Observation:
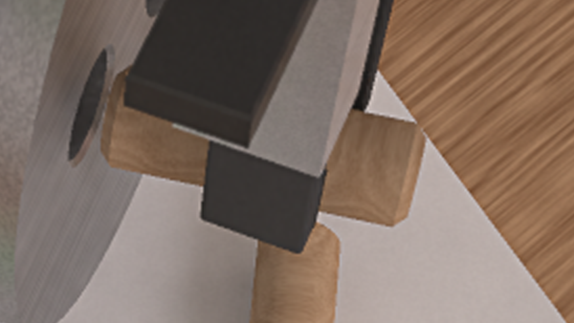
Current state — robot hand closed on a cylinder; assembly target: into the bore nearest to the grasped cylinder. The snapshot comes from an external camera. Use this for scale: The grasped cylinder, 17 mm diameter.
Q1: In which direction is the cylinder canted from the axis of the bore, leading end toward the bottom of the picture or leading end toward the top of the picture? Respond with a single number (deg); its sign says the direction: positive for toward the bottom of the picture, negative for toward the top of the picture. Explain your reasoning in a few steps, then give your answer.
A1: Leading end at (110, 113)
50 mm back along its center line: (410, 176)
If it were straight, that would be at (400, 207)
The difference has a component of 32.8 px toward the top of the picture
At about 6.36 px/mm, that's 32.8 / 6.36 = 5.2 mm
Its back end leans asin(5.2 / 50) = 6° that way, so its leading end points toward the bottom of the picture
Final answer: 6

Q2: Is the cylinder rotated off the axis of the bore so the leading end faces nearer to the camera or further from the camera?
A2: Nearer

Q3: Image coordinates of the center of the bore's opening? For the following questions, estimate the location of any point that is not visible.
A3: (91, 106)

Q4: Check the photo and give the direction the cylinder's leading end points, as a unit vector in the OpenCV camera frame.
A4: [-0.97, -0.23, 0.12]

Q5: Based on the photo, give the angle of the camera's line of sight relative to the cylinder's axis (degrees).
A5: 83

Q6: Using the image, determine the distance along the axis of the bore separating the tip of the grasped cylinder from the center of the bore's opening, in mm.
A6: 3.5

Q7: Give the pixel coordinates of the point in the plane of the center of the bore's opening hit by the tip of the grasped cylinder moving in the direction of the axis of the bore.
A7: (90, 107)
